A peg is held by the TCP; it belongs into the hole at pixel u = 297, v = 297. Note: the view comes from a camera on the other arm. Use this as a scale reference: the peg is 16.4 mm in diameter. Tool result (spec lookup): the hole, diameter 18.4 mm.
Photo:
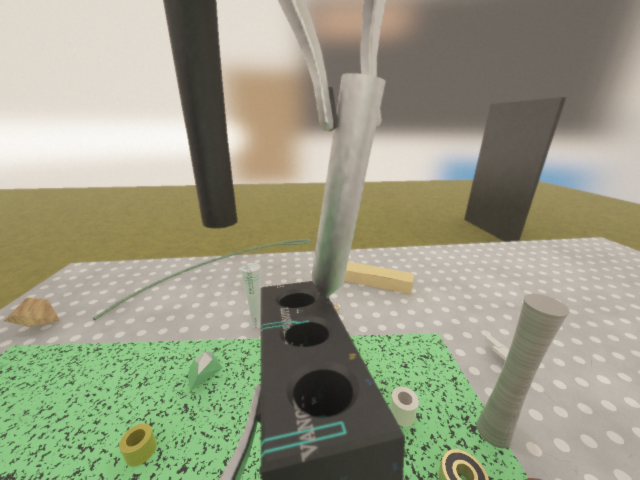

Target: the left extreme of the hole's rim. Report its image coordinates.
(279, 298)

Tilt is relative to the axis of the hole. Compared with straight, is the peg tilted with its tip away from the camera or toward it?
It's tilted with its tip away from the camera.

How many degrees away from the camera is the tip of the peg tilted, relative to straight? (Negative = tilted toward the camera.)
9°

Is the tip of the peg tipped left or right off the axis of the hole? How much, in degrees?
10 degrees left

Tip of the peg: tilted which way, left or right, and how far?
10° to the left

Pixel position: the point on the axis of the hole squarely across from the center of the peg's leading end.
(296, 296)

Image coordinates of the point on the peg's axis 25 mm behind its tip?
(332, 252)

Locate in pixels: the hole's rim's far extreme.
(297, 290)

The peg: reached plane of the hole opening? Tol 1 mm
yes

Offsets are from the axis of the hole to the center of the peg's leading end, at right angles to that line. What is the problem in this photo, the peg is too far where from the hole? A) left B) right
B

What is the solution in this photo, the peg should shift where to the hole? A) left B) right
A

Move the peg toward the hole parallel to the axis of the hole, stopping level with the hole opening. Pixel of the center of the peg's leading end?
(324, 297)

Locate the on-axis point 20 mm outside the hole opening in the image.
(294, 261)

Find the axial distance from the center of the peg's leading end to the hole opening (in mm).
1

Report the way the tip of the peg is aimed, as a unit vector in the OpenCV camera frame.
[-0.14, 0.91, 0.39]

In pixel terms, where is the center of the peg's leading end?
(324, 295)

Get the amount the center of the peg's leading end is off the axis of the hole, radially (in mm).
14
